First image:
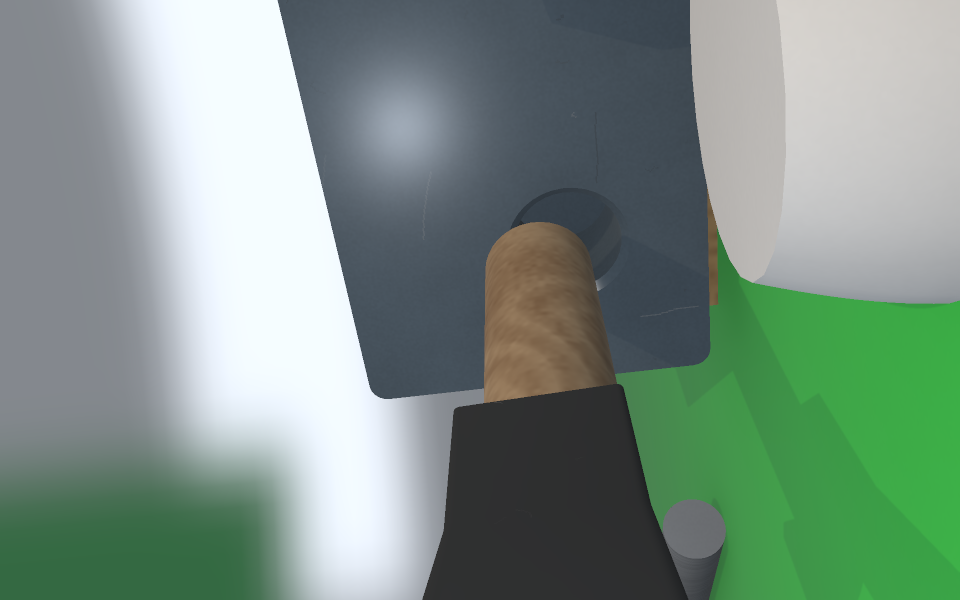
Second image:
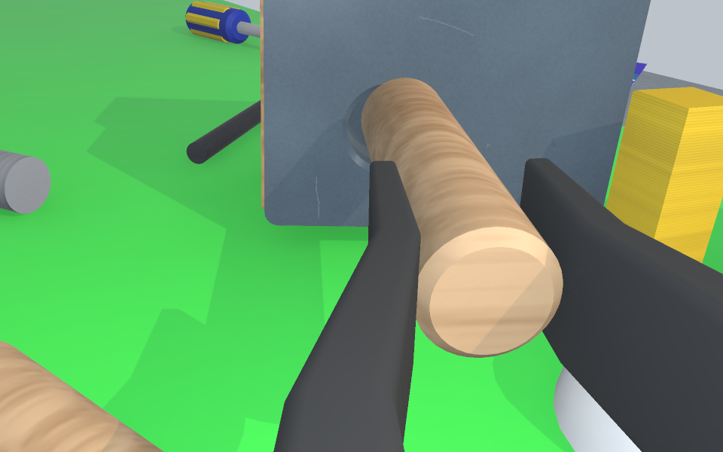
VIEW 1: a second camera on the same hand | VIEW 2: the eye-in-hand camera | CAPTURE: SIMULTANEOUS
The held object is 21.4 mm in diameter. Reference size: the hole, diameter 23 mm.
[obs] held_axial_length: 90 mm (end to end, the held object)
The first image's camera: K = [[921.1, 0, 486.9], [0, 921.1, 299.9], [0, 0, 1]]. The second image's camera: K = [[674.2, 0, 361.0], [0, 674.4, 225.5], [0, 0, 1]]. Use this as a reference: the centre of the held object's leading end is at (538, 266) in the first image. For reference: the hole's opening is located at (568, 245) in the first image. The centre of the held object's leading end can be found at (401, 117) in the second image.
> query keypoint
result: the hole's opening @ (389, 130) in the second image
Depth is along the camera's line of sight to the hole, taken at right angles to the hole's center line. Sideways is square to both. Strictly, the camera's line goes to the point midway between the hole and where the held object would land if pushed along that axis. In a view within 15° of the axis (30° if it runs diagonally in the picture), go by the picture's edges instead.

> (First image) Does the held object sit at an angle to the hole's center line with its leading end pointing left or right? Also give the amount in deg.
0°
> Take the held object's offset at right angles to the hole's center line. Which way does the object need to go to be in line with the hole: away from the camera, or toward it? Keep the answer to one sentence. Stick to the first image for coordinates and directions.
It needs to go away from the camera.
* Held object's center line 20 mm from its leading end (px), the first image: (542, 315)
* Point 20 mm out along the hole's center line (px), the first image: (576, 289)
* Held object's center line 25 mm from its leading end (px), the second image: (417, 149)
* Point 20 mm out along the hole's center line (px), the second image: (399, 154)
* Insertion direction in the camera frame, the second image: [-0.09, -0.43, 0.90]
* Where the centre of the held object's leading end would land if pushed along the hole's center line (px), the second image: (396, 106)
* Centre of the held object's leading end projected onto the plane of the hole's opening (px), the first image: (535, 243)
